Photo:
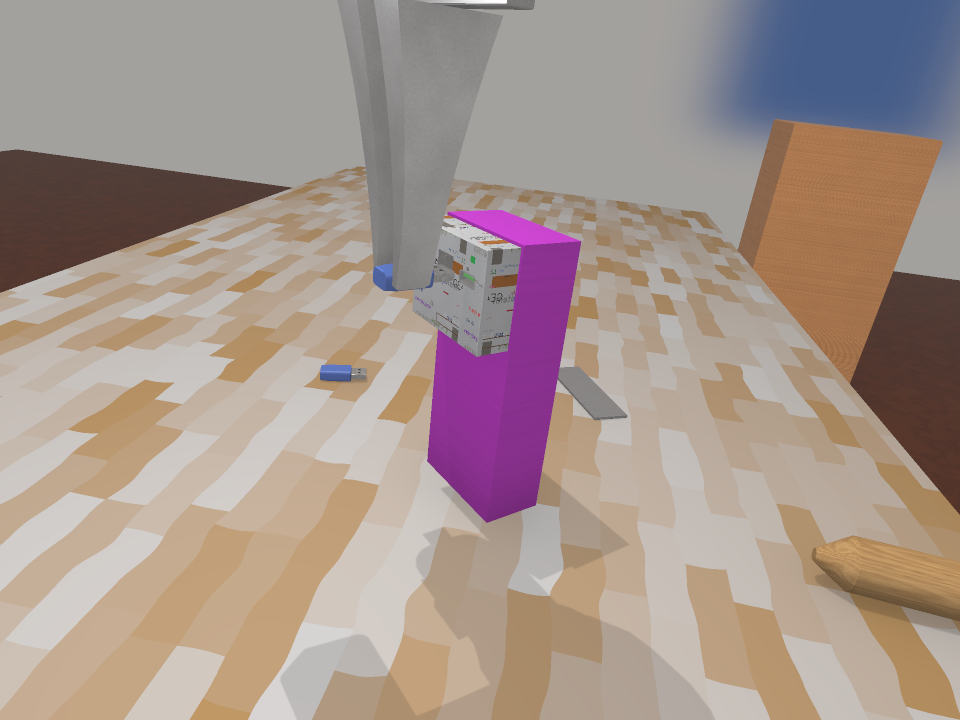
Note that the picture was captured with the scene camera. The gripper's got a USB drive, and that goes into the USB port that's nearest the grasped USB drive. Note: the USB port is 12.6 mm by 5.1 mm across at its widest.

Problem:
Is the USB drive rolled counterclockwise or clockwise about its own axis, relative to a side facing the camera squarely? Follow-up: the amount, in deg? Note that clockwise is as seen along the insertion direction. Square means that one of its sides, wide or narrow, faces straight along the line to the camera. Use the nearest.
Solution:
21° clockwise
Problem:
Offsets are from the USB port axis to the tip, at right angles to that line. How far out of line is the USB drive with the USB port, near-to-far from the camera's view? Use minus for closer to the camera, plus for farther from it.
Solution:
-1.6 mm
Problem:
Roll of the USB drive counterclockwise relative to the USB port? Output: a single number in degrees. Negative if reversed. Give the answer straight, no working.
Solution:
-1
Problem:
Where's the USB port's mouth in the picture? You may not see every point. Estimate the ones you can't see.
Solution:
(467, 279)
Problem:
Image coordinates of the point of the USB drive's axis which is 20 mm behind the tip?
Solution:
(411, 275)
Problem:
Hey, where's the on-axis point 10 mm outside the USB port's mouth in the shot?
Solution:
(449, 281)
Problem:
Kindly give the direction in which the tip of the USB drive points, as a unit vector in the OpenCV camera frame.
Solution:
[0.82, -0.16, 0.54]
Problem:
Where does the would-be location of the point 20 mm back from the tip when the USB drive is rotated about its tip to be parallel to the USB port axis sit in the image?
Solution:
(411, 275)
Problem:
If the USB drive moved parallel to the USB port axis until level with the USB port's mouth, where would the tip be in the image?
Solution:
(467, 270)
